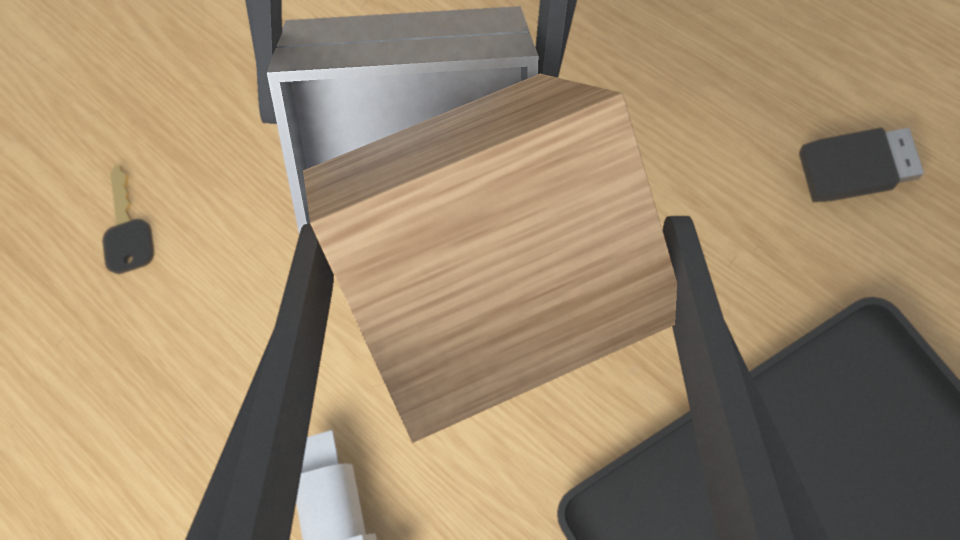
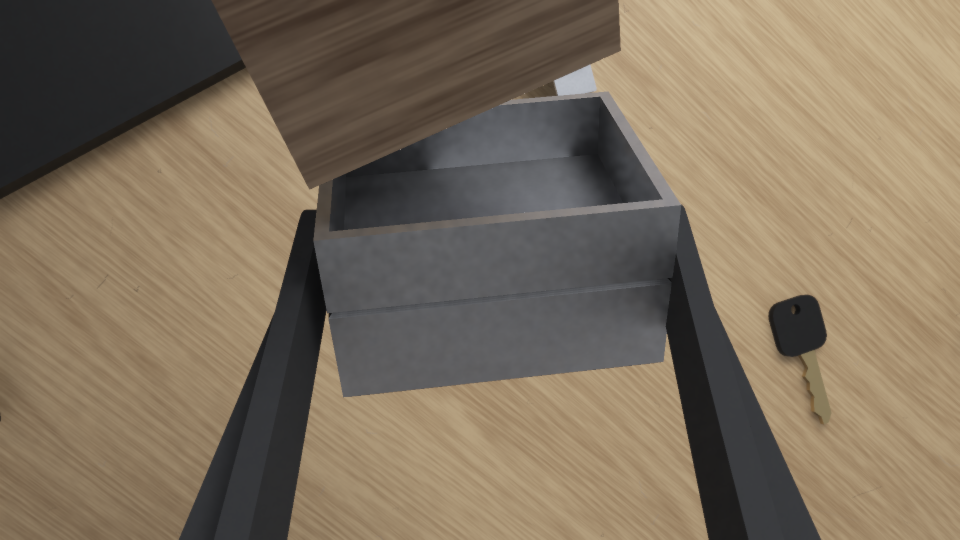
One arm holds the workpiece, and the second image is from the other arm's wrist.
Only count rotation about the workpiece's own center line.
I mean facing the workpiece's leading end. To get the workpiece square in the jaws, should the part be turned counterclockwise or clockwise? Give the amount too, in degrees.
Counterclockwise, 19 deg
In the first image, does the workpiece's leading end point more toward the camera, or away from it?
Away
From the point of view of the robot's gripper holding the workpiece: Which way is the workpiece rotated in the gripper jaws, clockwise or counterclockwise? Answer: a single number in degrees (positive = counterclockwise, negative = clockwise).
19
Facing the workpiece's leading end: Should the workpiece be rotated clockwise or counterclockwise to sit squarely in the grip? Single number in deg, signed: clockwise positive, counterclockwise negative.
-19
